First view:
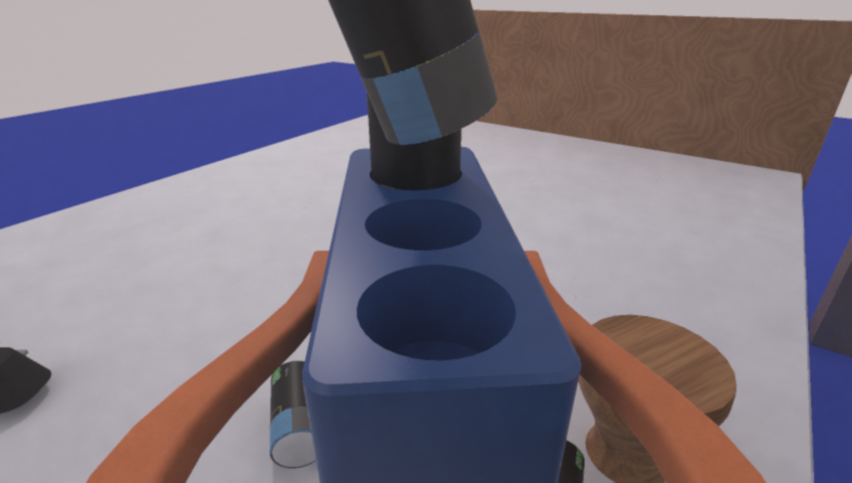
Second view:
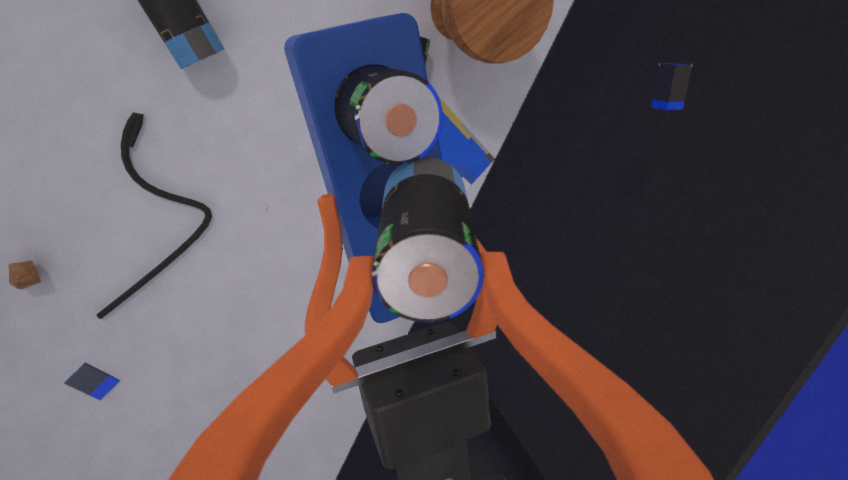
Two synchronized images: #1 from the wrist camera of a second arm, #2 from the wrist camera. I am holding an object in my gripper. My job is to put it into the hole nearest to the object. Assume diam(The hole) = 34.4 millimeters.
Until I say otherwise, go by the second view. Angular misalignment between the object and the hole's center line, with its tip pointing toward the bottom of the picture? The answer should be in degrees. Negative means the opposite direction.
-6
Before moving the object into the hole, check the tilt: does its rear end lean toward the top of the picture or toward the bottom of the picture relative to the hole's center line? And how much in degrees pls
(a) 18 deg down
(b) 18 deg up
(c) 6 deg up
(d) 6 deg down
d
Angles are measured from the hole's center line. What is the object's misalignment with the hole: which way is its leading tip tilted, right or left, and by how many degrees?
Right, 19 degrees
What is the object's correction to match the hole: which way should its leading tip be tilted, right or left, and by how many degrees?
Left, 19 degrees
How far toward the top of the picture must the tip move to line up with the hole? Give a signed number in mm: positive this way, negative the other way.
-8.9
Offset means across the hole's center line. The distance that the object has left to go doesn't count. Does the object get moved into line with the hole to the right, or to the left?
left
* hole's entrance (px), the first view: (423, 221)
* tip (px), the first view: (440, 117)
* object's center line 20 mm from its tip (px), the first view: (416, 46)
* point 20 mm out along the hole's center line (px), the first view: (422, 156)
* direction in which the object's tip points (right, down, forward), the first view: [0.34, 0.79, 0.50]
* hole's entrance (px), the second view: (395, 197)
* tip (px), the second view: (425, 195)
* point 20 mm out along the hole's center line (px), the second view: (409, 210)
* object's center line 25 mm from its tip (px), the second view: (426, 223)
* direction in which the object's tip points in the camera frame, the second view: [-0.01, -0.49, 0.87]
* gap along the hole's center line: 28.7 mm
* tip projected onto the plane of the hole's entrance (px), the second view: (403, 177)
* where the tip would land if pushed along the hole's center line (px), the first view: (439, 210)
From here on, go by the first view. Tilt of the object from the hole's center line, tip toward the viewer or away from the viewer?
away
